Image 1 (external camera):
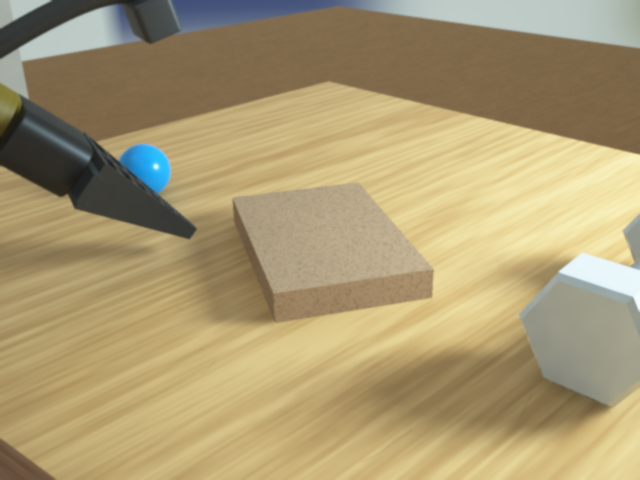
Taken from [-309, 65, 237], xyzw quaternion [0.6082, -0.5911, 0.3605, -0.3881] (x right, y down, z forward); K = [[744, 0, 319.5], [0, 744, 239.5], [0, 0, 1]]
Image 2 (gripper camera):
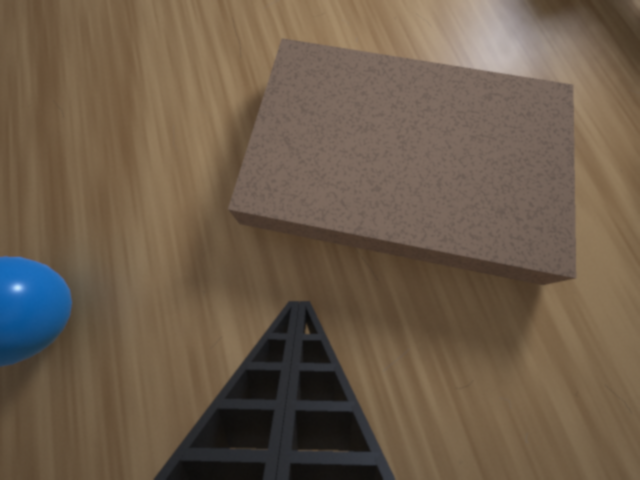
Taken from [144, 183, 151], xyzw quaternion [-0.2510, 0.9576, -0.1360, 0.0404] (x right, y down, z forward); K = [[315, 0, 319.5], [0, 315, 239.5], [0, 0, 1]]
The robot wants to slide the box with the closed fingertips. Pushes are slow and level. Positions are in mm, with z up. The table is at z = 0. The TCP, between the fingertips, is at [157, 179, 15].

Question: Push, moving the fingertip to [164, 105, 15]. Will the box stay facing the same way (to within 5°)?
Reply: No.
